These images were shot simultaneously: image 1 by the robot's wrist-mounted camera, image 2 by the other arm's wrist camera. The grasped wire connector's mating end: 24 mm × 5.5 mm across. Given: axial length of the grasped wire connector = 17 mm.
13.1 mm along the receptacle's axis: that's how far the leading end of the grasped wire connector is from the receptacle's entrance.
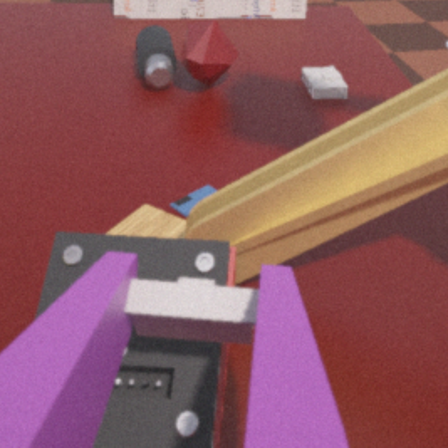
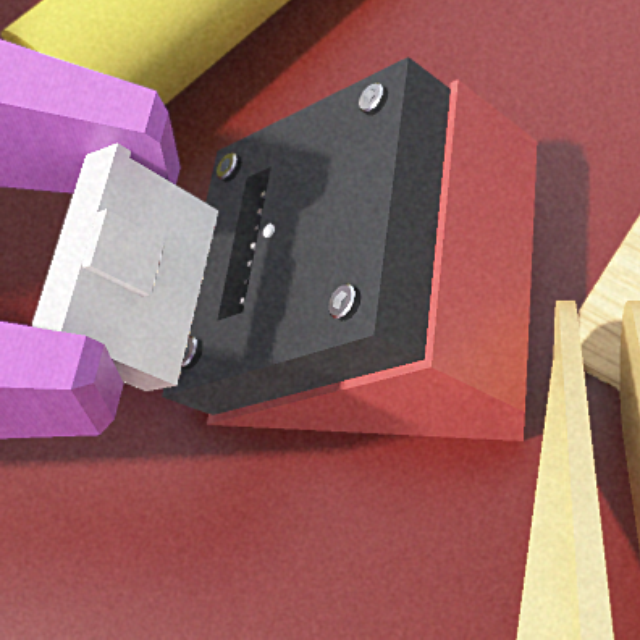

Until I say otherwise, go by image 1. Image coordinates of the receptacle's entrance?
(117, 380)
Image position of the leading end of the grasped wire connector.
(196, 326)
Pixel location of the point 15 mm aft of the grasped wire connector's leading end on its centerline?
(193, 303)
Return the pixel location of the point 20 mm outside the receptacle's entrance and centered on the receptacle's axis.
(102, 366)
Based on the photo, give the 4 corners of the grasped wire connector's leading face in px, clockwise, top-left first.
(143, 307), (254, 316), (251, 345), (137, 335)
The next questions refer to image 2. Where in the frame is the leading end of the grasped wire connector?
(185, 298)
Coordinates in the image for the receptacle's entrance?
(244, 241)
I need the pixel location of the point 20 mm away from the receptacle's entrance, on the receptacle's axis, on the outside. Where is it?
(127, 181)
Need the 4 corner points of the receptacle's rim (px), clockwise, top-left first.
(246, 177), (271, 166), (243, 312), (217, 321)
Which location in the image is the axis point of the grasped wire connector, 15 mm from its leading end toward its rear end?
(85, 249)
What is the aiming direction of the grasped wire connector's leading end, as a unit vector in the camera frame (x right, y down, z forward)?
[0.55, 0.43, 0.72]
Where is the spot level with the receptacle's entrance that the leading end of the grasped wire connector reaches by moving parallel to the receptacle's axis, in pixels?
(265, 334)
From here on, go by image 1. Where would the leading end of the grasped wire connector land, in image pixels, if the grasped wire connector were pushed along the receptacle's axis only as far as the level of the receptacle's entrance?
(199, 337)
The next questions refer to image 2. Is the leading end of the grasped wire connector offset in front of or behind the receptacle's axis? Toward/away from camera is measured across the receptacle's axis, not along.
In front
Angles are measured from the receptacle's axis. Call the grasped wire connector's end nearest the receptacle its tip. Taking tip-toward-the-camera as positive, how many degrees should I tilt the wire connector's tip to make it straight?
4 degrees
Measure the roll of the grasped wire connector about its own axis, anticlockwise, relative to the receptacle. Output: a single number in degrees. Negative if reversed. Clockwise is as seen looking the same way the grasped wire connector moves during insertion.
-2
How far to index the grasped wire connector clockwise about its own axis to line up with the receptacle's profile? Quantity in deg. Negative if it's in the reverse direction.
-2
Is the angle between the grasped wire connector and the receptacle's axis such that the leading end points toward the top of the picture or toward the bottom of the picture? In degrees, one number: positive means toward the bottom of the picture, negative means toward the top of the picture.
3
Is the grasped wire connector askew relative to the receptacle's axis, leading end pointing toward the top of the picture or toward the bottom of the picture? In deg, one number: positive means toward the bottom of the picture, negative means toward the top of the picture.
3
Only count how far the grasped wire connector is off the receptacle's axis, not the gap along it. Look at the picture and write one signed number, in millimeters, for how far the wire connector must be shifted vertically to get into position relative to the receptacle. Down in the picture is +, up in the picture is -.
-10.4 mm
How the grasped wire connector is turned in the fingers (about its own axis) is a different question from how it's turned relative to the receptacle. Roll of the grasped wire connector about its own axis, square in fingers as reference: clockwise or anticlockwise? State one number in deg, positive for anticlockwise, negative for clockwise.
0
